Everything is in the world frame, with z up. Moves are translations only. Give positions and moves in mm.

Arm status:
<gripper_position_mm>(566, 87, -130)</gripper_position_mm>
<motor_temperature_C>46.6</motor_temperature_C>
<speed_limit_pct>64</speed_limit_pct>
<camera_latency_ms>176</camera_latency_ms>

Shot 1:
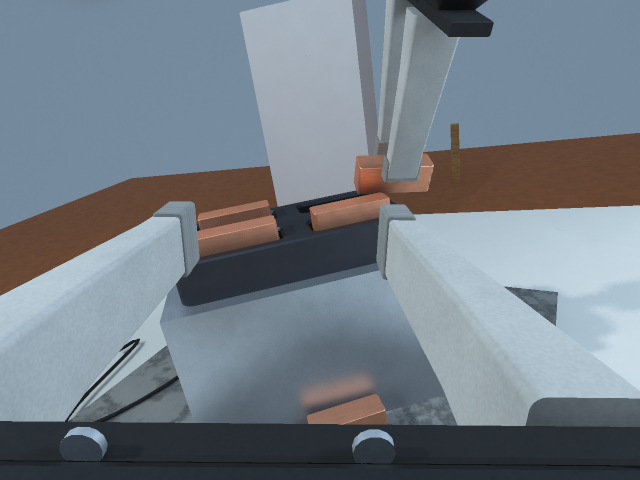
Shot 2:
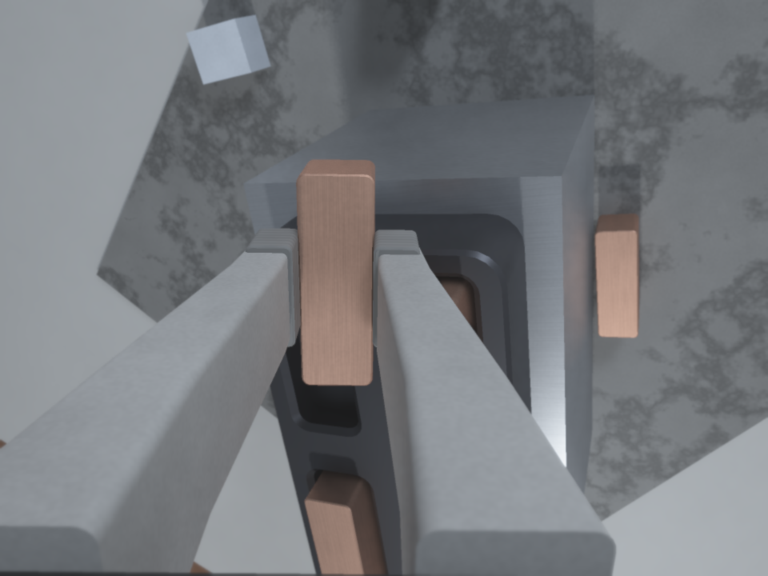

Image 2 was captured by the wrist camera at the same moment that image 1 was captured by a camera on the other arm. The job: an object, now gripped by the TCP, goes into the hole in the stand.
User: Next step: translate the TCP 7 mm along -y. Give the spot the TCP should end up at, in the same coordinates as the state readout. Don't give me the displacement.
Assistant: (566, 80, -130)
